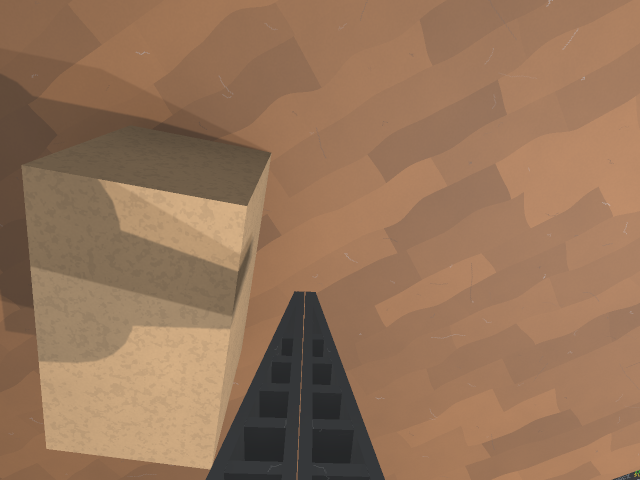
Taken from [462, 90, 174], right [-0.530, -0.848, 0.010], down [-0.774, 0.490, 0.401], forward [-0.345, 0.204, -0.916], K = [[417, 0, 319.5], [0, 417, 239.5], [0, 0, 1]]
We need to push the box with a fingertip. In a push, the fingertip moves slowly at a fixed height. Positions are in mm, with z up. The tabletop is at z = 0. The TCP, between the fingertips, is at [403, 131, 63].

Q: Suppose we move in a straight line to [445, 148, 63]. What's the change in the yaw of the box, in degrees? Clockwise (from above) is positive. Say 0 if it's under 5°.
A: -22
